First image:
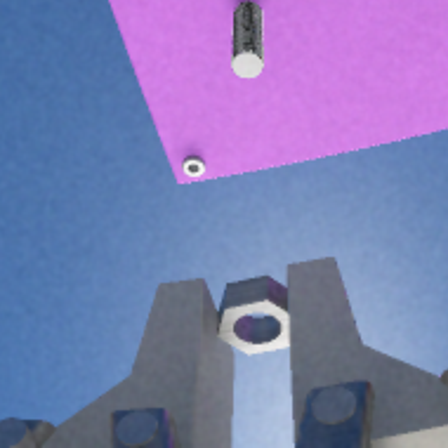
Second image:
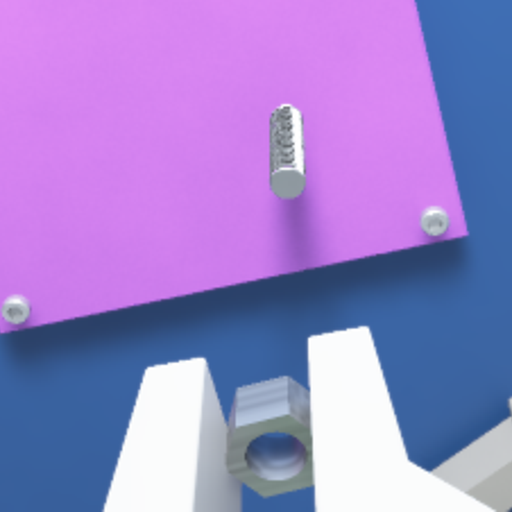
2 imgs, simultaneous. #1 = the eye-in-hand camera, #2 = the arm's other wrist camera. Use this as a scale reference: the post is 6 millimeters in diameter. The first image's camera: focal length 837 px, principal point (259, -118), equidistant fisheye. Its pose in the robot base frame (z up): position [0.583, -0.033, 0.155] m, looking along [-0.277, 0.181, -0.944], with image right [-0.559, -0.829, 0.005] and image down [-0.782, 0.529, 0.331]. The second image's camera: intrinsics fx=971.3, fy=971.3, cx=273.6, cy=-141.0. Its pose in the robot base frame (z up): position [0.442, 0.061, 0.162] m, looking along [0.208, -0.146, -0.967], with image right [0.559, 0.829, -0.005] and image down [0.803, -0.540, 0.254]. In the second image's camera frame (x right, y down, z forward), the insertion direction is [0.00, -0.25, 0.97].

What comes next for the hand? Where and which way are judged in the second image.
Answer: Tilt the held part's back end 2° toward the viewer, pivoting on its leading end. Shift the held part 1.6 mm to the right and 6.1 mm away from the viewer. Then push it straight on.
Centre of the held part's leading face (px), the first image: (257, 301)
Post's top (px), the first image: (247, 65)
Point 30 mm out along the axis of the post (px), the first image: (246, 169)
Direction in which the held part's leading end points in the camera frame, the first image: [0.00, -0.29, 0.96]
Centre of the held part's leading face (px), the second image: (276, 414)
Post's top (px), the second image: (287, 183)
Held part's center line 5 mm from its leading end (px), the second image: (276, 455)
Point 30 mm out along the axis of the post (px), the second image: (289, 317)
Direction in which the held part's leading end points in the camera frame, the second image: [0.00, -0.29, 0.96]
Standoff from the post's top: 51.5 mm
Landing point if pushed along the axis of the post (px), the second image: (276, 149)
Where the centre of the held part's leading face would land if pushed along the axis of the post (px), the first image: (256, 93)

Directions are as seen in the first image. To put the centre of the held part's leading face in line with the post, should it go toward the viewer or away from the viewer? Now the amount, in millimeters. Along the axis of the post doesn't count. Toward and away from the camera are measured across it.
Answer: 6.0 mm toward

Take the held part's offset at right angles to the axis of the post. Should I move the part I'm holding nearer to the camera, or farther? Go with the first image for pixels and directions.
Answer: I should move it nearer.
